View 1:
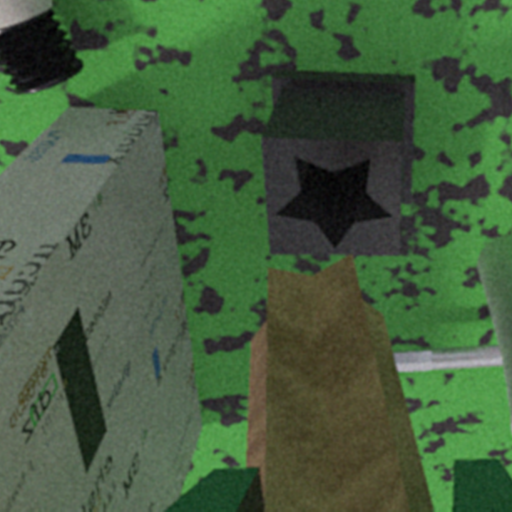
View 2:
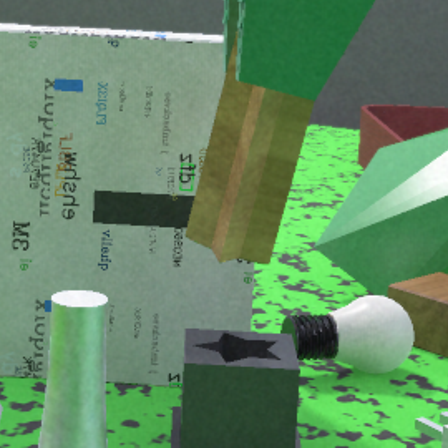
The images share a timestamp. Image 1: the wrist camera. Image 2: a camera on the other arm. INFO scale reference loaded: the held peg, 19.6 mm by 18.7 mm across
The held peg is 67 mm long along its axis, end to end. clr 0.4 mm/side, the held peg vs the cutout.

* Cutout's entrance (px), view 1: (333, 200)
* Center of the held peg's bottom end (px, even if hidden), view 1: (316, 306)
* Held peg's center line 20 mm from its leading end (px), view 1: (325, 393)
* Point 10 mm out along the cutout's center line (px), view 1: (326, 234)
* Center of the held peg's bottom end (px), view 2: (229, 247)
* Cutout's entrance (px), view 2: (240, 348)
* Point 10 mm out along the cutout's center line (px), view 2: (242, 304)
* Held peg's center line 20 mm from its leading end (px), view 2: (250, 166)
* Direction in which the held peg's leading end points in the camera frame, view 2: [-0.22, 0.93, 0.29]
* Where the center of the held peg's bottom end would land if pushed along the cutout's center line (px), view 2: (223, 346)
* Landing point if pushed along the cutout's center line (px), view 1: (333, 217)

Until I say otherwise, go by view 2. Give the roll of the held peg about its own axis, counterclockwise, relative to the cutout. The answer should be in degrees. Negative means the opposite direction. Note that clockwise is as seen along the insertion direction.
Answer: 5

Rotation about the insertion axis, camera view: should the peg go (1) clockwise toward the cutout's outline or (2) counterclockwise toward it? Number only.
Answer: 1

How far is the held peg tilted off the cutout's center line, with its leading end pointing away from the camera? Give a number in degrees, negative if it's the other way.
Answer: 11

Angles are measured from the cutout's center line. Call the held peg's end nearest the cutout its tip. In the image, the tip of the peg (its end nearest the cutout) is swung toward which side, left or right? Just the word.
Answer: left

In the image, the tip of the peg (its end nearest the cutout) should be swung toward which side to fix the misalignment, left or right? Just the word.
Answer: right

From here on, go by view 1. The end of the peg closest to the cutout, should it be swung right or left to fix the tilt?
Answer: It should be swung right.
